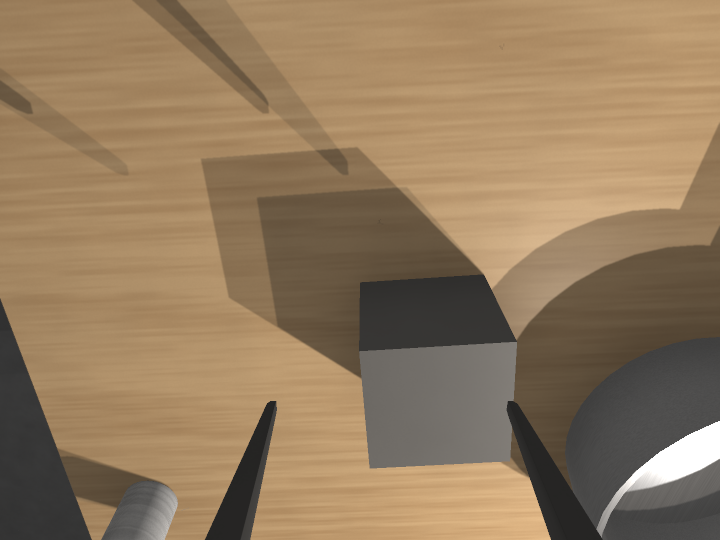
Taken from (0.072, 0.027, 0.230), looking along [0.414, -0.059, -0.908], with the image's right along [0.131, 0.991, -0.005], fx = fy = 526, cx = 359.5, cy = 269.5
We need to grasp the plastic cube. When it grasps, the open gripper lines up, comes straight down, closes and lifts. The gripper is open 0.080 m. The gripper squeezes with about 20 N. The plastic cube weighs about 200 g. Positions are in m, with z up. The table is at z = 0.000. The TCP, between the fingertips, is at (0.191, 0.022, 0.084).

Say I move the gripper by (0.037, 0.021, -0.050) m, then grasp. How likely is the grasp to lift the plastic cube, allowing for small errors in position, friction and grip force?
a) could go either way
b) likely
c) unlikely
b

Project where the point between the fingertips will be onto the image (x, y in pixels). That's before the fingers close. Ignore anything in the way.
(439, 394)

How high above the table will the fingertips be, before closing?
0.034 m
